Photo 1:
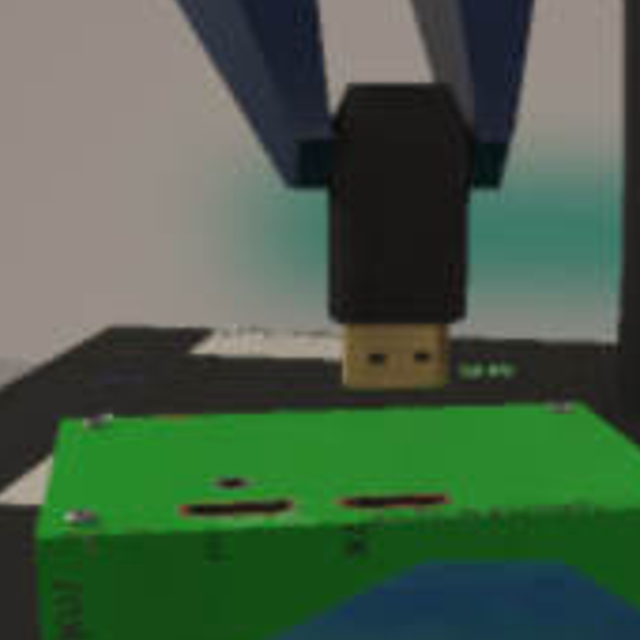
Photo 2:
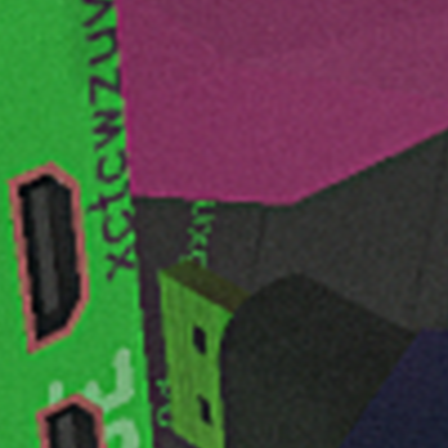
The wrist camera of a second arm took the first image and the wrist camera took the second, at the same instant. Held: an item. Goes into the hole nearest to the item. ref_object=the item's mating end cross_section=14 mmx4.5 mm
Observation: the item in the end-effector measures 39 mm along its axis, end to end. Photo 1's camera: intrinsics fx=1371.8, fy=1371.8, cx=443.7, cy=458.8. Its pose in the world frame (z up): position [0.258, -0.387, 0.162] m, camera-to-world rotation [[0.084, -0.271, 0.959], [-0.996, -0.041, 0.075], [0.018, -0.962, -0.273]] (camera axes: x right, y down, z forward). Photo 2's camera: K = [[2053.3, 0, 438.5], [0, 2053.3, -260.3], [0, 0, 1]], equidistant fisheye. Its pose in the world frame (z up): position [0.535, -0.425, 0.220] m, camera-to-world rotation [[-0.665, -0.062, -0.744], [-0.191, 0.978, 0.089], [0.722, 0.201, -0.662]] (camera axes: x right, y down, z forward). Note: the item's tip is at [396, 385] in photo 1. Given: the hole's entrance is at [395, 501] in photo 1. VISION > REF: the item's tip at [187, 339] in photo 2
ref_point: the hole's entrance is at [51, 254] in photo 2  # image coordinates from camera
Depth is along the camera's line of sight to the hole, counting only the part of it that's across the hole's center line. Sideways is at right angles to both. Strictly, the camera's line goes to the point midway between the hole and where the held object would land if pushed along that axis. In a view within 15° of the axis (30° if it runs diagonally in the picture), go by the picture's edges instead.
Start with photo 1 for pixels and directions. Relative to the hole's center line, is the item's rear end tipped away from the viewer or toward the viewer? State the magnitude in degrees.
0°
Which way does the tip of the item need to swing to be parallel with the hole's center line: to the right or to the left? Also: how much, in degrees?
0°
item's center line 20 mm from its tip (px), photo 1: [398, 236]
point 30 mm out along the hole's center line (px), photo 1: [397, 286]
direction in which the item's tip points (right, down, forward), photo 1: [-0.02, 0.96, 0.27]
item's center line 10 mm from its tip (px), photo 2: [280, 396]
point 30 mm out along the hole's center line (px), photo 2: [315, 416]
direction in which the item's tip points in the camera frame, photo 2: [-0.72, -0.20, 0.66]
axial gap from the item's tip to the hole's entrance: 16.6 mm
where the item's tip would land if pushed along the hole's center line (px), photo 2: [51, 254]
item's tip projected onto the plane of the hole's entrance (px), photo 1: [395, 501]
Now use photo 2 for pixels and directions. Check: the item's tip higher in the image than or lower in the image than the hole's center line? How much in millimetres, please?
0.0 mm
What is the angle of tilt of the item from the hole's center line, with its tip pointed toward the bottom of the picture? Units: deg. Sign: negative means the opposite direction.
0
